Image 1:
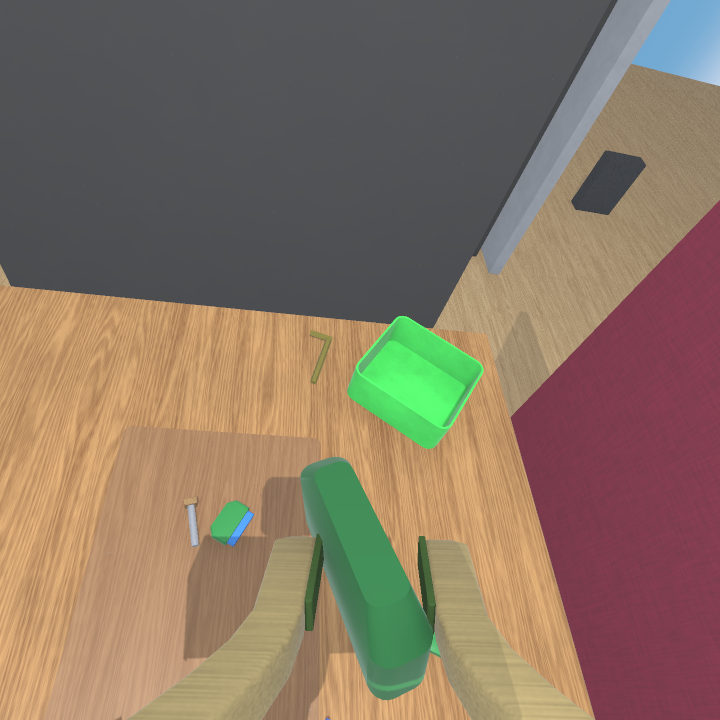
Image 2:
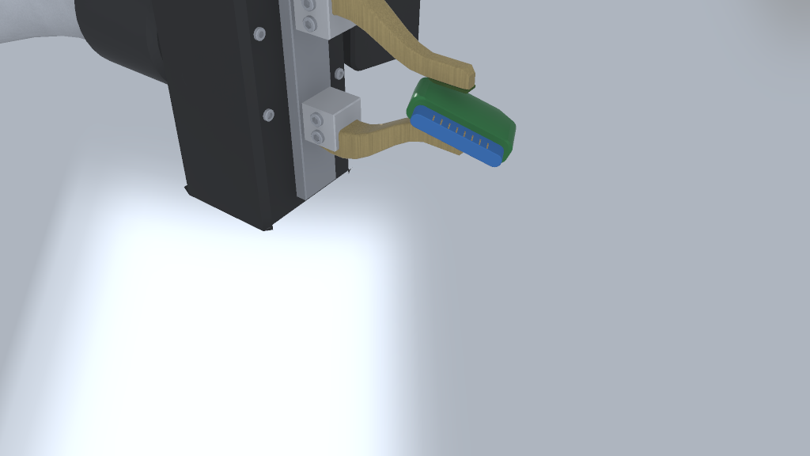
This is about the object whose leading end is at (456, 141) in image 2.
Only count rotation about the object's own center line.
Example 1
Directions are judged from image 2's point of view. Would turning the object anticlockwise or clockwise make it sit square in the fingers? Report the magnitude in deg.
anticlockwise, 24 degrees
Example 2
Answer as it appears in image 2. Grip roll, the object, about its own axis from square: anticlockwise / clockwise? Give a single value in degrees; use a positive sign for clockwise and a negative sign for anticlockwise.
24
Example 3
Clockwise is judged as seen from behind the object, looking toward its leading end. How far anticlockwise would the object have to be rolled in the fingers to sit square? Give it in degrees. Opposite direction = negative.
-24
